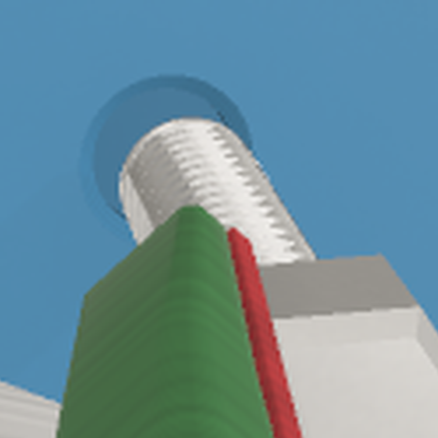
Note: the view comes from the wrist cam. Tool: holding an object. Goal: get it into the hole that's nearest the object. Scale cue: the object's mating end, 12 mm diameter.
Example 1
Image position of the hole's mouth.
(166,162)

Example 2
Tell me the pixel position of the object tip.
(187,180)

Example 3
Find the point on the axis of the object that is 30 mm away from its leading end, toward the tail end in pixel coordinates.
(272,351)

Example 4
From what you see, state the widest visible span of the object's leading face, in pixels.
135 px

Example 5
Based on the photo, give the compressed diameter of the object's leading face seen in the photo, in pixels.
126 px

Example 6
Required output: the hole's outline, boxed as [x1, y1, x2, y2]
[95, 91, 236, 232]

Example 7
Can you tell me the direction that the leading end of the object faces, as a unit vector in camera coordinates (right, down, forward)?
[-0.08, -0.17, 0.98]

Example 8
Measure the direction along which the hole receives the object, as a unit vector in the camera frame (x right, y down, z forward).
[-0.16, -0.11, 0.98]

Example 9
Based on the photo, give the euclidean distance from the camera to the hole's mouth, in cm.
14.1 cm

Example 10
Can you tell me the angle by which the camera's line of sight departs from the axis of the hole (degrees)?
22 deg

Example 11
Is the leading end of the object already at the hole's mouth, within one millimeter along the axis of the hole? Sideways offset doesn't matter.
No

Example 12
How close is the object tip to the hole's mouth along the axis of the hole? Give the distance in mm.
6 mm

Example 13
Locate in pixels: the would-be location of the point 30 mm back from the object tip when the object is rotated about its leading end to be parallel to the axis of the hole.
(306,322)

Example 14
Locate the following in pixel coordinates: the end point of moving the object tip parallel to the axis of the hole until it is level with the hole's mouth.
(169,158)

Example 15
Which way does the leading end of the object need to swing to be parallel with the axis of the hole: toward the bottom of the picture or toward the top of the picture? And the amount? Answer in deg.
Down, 4 deg

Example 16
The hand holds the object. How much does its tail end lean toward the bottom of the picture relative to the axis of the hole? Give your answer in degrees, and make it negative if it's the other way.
4

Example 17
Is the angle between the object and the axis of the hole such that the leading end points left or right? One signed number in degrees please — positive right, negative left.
4

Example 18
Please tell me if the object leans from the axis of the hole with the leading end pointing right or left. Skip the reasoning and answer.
Right

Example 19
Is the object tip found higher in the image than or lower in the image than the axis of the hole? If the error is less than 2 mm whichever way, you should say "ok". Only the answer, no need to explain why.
ok

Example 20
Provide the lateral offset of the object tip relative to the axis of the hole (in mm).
0 mm
